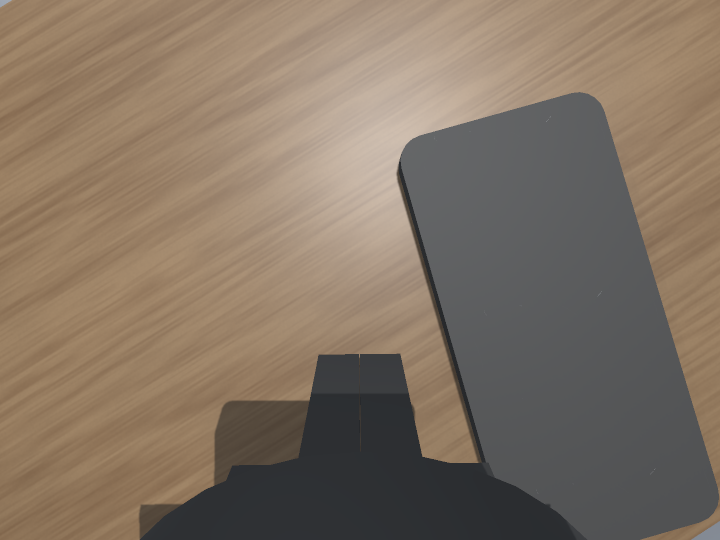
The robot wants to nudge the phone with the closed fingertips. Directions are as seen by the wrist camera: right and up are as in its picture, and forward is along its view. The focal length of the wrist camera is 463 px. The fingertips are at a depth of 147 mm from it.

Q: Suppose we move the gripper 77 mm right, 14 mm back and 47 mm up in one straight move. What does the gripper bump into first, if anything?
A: The phone

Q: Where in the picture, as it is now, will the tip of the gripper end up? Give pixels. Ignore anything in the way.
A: (628, 227)

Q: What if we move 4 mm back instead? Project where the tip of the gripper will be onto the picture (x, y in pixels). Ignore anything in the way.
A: (359, 383)
